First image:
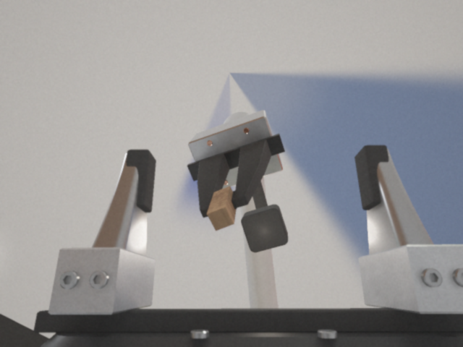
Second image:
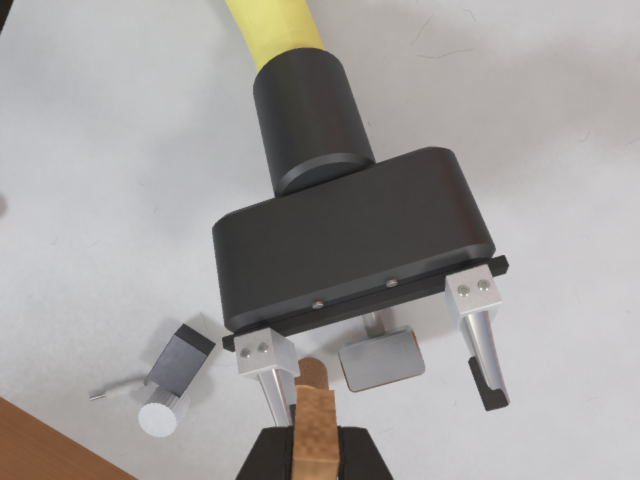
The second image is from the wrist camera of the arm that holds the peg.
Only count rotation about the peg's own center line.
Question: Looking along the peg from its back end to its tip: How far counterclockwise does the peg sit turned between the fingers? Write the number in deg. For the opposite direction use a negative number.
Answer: -5
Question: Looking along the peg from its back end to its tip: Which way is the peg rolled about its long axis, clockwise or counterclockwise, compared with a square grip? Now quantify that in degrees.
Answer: Clockwise, 5°
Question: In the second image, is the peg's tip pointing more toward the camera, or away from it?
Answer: Away
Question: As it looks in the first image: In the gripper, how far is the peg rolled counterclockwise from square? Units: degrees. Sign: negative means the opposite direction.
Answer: +5
